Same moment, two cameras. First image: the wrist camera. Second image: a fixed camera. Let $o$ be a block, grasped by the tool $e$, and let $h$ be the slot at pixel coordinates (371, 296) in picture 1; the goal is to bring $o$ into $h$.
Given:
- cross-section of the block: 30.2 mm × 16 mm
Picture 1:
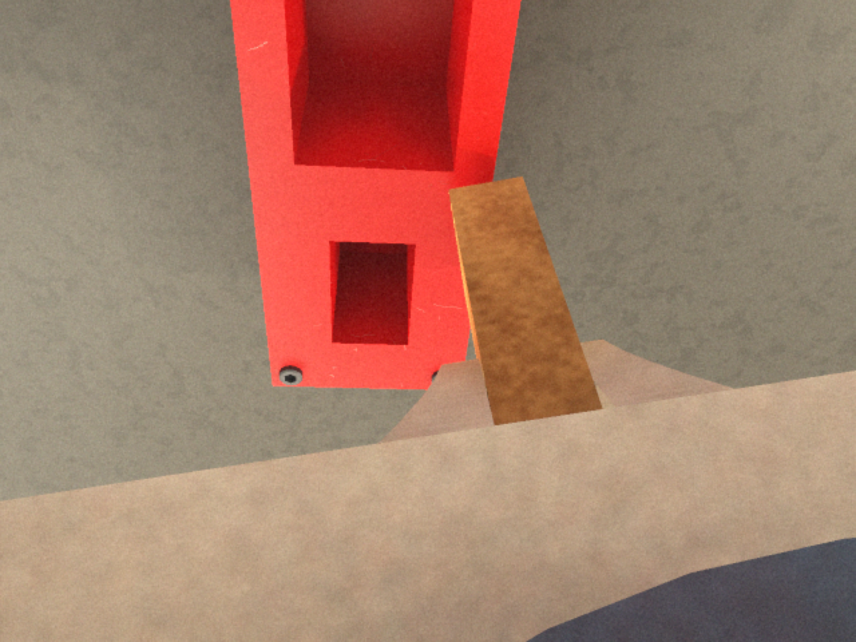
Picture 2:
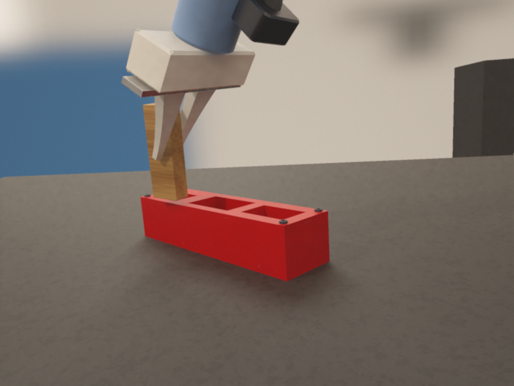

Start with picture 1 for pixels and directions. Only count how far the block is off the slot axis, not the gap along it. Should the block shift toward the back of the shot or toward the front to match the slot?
Toward the back
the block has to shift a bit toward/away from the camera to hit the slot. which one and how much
away, 21.4 mm
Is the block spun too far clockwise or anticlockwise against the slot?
anticlockwise
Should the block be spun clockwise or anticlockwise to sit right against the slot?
clockwise
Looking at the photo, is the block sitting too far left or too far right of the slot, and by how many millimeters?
Too far right, 29.4 mm
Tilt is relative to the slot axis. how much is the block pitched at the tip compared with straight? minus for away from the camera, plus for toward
-4°
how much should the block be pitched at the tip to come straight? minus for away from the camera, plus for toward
+4°
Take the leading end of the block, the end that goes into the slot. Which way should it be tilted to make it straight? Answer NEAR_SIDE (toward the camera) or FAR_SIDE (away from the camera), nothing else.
NEAR_SIDE
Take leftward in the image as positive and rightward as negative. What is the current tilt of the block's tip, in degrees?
3°
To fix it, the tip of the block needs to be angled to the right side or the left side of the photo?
It needs to be angled to the right side.
